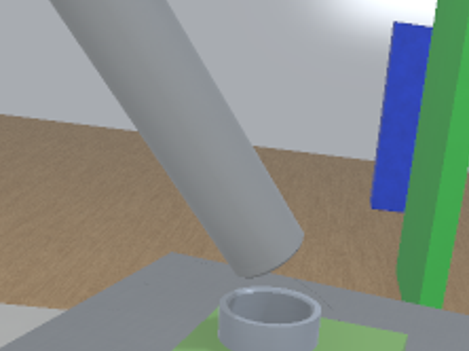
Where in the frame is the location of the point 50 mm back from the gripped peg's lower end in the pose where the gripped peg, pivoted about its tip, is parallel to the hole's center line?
(283, 80)
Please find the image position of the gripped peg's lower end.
(270, 254)
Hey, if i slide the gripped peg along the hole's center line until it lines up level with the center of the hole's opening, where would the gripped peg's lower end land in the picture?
(266, 304)
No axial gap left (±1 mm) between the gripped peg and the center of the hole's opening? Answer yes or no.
No
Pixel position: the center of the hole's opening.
(271, 305)
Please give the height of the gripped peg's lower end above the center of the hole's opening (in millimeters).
16 mm
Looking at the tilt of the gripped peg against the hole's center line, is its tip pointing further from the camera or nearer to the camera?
Further
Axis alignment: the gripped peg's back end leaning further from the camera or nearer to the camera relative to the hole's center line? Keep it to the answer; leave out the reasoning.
Nearer
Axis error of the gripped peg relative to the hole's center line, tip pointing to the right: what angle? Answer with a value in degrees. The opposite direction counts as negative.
33
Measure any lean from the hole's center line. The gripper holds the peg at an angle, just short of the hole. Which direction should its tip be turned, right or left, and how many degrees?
Left, 33 degrees
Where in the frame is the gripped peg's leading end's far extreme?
(269, 239)
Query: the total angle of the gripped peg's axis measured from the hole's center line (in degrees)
35°
